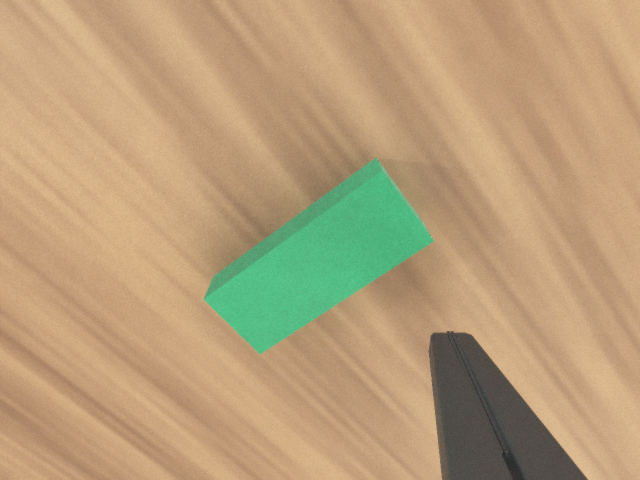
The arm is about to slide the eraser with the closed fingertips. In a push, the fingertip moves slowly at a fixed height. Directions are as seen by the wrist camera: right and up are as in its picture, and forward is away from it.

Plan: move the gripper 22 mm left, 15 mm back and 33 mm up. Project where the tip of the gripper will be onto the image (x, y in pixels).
(369, 212)

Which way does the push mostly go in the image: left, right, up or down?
up

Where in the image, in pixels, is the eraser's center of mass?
(315, 260)

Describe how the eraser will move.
It slides, and turns counterclockwise by about 30° (seen from above).
